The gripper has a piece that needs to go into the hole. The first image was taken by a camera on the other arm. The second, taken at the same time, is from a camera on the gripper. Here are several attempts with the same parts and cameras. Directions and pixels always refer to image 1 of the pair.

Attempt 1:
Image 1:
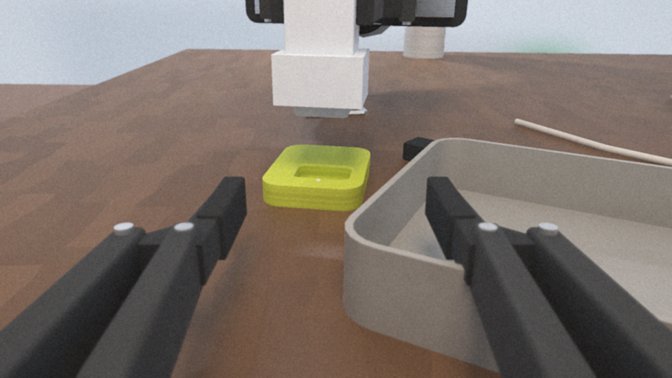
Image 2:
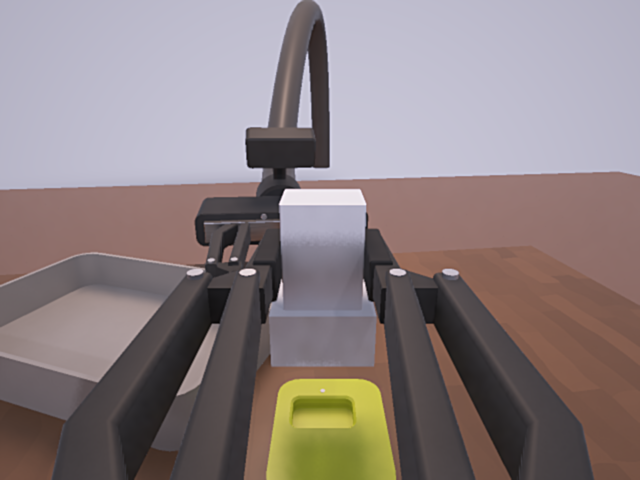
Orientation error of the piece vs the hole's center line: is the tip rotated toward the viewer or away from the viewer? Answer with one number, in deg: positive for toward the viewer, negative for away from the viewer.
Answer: 0
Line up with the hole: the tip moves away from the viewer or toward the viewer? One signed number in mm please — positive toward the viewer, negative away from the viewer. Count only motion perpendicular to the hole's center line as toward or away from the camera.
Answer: 0.0
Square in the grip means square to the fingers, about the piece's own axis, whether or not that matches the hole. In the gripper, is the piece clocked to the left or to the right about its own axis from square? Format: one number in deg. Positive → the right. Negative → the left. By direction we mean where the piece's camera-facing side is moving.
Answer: 0
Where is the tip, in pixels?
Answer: (323, 113)
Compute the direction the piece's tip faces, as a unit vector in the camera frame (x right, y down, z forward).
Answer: [-0.01, 0.92, 0.38]

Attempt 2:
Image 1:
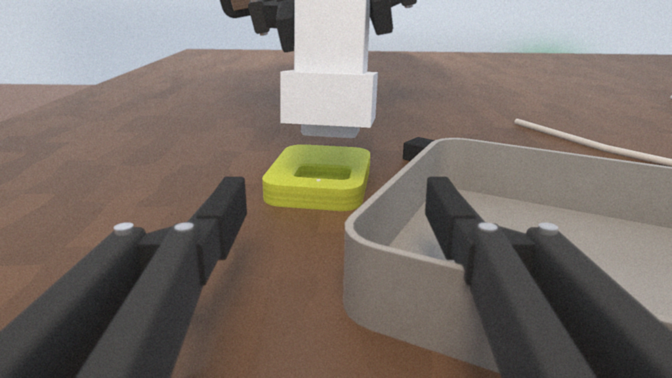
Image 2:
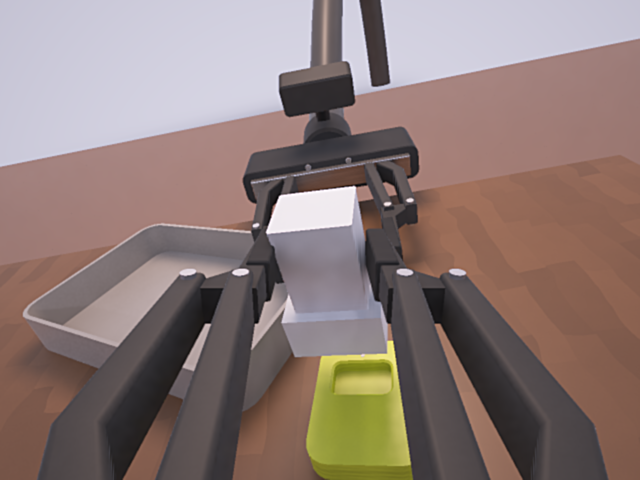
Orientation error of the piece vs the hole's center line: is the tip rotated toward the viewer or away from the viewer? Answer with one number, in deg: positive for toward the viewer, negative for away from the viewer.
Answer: +7
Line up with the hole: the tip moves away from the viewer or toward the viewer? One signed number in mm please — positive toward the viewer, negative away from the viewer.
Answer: -7.0
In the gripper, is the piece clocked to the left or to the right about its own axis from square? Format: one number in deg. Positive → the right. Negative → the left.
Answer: -7
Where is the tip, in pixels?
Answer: (330, 134)
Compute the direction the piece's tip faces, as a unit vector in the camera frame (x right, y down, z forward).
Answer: [-0.03, 0.96, 0.28]

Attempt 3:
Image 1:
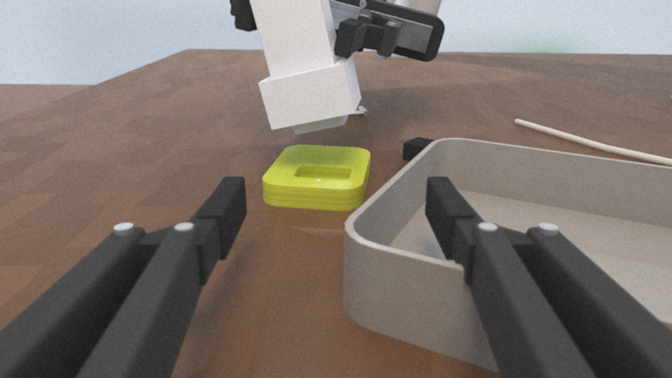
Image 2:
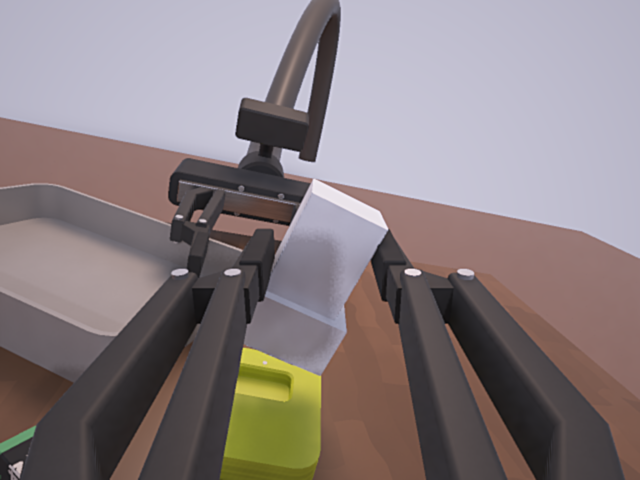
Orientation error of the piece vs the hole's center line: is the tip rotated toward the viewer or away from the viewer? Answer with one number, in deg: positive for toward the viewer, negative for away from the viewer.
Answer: +2
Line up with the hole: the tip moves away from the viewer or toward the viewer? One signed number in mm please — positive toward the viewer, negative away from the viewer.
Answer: +3.7
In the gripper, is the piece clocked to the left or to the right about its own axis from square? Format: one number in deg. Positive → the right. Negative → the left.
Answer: 0
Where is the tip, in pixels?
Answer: (321, 125)
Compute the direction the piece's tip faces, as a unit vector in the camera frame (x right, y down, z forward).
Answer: [0.23, 0.91, 0.34]
